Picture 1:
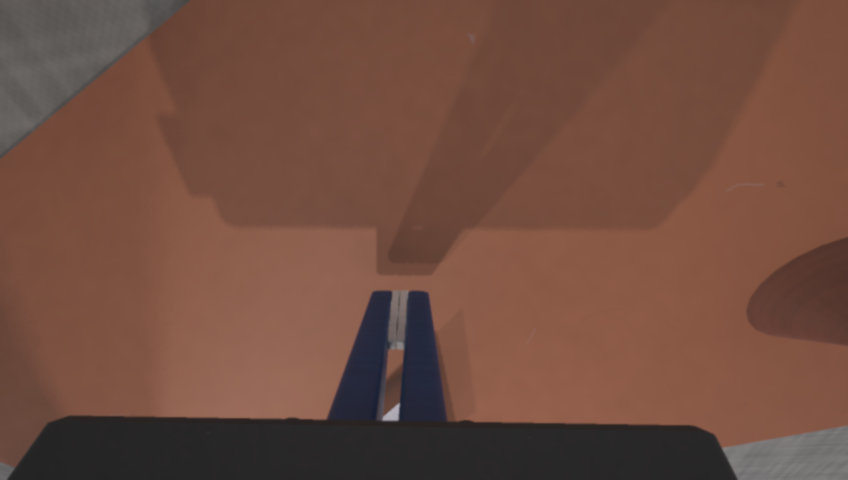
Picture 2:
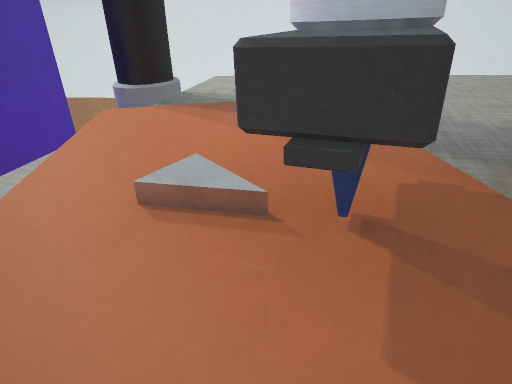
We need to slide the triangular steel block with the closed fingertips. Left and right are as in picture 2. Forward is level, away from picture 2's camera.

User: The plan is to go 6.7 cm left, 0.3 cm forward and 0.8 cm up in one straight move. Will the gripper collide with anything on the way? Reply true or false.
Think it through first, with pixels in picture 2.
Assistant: Path of the gripper's tip: (345, 208) to (206, 196)
Height above the table: 0.6 cm to 1.4 cm
After 3.7 cm, a finger hits the triangular steel block at (266, 191).
Answer: true
